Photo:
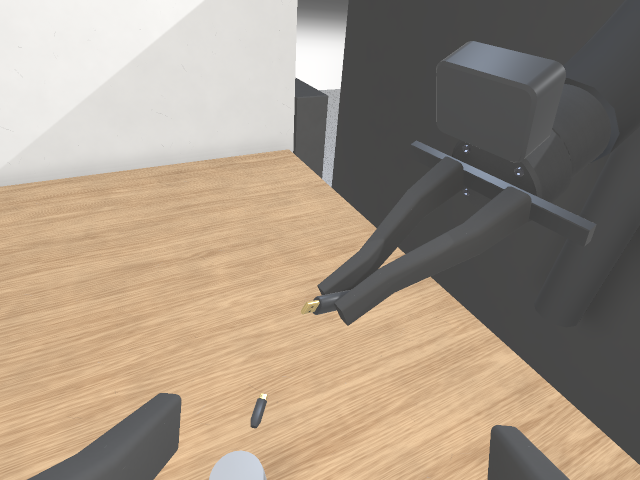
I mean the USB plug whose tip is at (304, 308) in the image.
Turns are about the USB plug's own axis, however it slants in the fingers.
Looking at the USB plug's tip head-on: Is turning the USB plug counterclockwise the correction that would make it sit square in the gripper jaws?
yes
